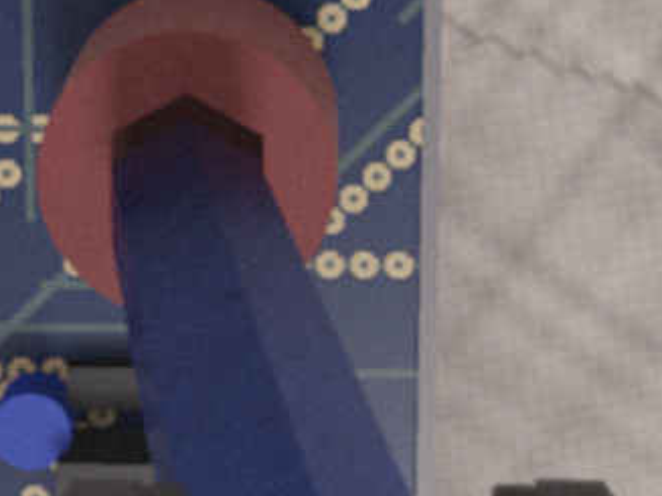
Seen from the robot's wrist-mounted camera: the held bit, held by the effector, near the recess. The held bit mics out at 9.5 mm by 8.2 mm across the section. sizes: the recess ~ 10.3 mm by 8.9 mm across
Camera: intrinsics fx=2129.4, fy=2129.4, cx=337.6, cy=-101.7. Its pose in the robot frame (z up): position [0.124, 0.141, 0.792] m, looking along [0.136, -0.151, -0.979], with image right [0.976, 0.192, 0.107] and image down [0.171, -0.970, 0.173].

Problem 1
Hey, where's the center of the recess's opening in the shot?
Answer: [187, 177]
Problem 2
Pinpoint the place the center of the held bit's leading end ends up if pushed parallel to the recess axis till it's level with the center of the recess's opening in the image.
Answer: [187, 178]
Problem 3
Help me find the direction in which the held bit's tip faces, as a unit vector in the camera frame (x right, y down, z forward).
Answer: [-0.16, -0.15, 0.97]
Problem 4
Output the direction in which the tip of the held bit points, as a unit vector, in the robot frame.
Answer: [-0.05, -0.03, -1.00]
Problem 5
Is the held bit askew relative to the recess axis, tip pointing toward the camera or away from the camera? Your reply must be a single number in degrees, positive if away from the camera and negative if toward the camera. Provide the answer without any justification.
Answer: 3
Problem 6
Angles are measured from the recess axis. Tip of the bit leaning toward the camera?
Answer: No
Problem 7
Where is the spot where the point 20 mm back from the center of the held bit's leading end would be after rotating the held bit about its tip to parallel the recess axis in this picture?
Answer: [153, 329]
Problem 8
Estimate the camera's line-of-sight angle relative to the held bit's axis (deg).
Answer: 18
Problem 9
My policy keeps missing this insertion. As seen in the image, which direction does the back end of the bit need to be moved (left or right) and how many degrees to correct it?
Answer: Left, 9 degrees
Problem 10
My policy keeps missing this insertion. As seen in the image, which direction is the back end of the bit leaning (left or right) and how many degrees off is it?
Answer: Right, 9 degrees
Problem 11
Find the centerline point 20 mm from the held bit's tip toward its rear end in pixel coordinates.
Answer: [221, 321]
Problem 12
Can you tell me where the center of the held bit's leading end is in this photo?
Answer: [183, 197]
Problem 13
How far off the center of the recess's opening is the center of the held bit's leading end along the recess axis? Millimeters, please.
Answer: 3.6 mm
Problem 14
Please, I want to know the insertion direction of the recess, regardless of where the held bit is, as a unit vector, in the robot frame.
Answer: [0.10, 0.02, -0.99]
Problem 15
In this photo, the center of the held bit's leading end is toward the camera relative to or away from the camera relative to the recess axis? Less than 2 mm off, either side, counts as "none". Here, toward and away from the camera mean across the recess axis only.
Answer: none
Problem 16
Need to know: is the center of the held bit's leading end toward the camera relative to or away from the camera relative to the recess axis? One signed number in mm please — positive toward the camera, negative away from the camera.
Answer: 0.0
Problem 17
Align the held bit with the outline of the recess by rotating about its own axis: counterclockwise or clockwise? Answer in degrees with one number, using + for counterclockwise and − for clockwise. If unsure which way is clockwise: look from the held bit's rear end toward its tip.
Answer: 0
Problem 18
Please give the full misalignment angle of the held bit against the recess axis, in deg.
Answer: 9
